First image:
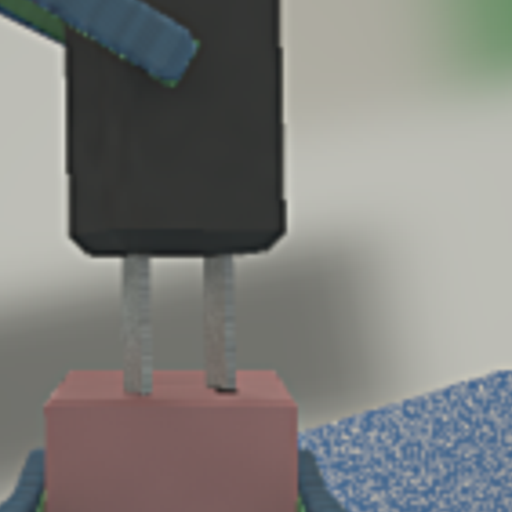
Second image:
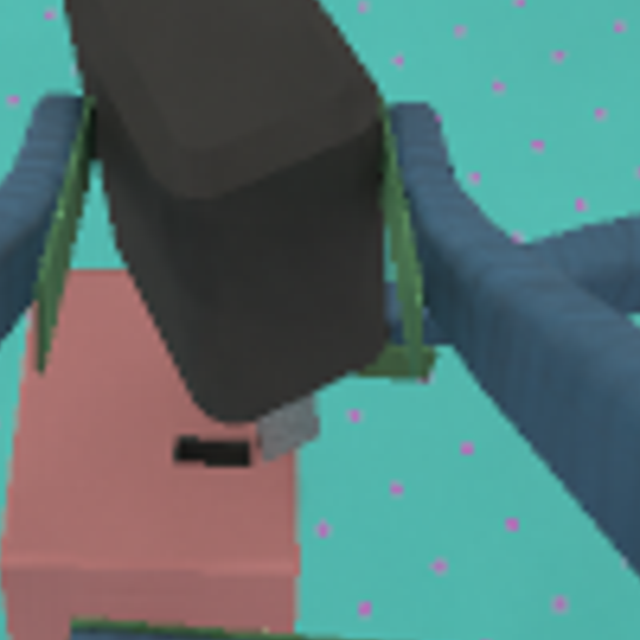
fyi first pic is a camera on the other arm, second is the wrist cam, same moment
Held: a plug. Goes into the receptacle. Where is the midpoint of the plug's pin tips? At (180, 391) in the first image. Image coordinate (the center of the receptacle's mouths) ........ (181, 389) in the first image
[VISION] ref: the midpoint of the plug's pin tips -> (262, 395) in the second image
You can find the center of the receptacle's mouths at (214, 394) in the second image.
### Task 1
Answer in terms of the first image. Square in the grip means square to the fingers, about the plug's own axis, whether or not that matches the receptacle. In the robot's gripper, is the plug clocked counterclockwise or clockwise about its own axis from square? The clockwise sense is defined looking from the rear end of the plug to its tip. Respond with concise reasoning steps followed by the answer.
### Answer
Across its tip, its midline runs from (132, 394) to (225, 389)
Square in the fingers, that would run from (128, 393) to (231, 390)
So it's rolled about 26° counterclockwise
Answer: Counterclockwise

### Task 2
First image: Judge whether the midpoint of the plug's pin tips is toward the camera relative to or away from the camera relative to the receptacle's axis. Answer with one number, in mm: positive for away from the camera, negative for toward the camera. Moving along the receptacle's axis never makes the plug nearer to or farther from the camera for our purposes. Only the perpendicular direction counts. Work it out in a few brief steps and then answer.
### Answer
The first image: tip at (180, 391), receptacle at (181, 389)
The second image: tip at (262, 395), receptacle at (214, 394)
Let g be the gap along the axis, d the offset away from the first image's camera, and s the offset to the right in the first image
s ≈ -0.2 mm
In the first image it looks -0.3 mm out along the axis: 0.99 g + 0.16 d = -0.3
In the second image it looks 4.9 mm across the axis (right is positive): -1.0 d + 0.03 s = 4.9
Solving: g = 0.5 mm, d = -4.9 mm
Answer: -4.9

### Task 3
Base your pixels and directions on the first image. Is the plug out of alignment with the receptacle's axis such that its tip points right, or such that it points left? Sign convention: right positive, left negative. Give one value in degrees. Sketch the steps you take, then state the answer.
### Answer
Tip at (180, 391)
50 mm back along its center line: (172, 31)
If it were straight, that would be at (181, 23)
The difference has a component of 9.2 px left
At about 7.32 px/mm, that's 9.2 / 7.32 = 1.3 mm
Its rear end leans asin(1.3 / 50) = 1° that way, so its tip points right
Answer: 1

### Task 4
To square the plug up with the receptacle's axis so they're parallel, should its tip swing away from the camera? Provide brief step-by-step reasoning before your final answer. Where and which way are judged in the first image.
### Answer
If it were straight, the plug would be seen about 81° from end-on
It's seen about 86° from end-on
Its rear end leans 86 - 81 = 5° away from the camera, so its tip points toward the camera
Answer: Yes

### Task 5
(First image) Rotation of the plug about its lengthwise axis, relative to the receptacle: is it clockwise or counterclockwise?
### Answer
Counterclockwise
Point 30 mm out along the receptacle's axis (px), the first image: (182, 178)
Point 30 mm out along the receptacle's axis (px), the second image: (216, 220)
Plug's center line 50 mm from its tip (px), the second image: (222, 91)
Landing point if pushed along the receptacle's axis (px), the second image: (262, 398)
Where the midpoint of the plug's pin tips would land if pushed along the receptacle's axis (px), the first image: (180, 395)
